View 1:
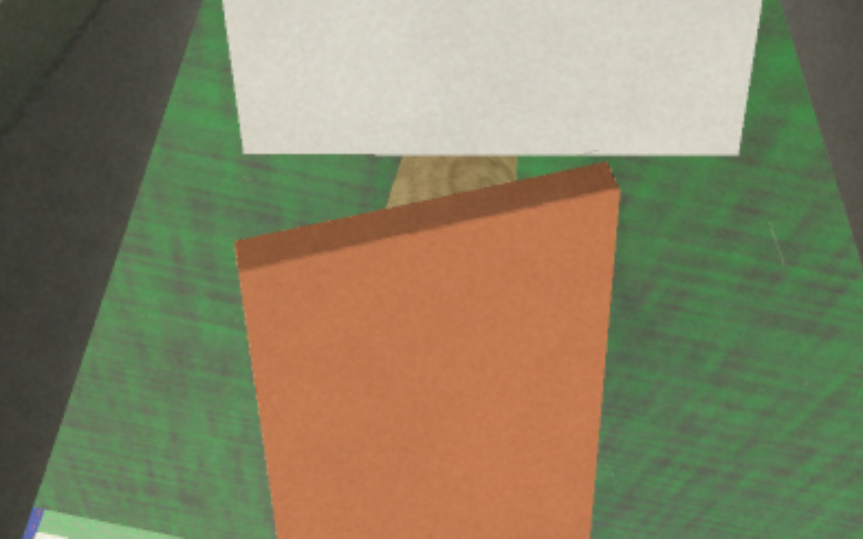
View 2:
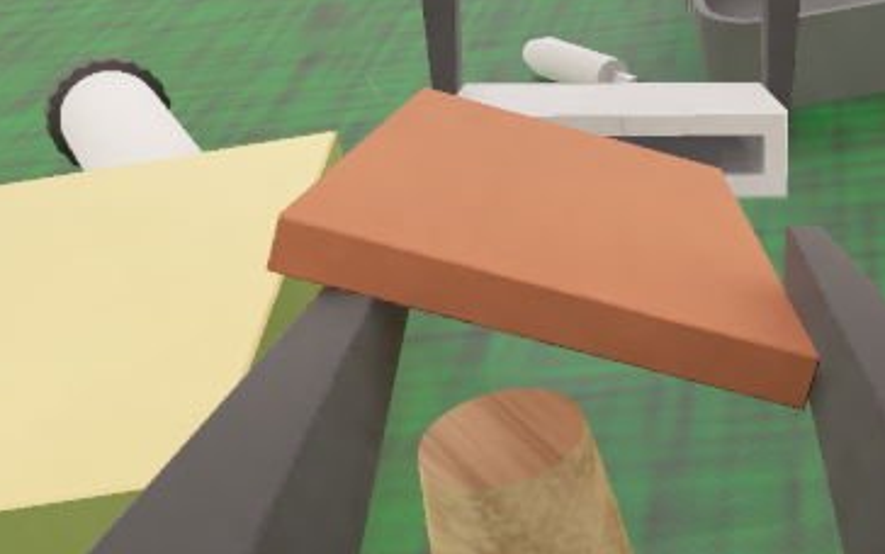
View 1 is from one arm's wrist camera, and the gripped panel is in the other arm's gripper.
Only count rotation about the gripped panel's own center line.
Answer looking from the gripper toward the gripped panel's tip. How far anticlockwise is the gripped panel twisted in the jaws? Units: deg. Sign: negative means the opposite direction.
-16
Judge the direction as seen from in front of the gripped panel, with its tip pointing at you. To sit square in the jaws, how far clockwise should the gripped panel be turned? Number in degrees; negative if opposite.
16
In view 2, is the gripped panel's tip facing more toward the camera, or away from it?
away
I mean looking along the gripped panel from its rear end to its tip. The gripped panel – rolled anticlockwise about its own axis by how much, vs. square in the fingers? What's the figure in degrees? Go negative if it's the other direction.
-16
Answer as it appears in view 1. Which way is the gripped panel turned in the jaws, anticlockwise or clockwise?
anticlockwise
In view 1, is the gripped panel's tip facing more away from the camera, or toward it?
toward
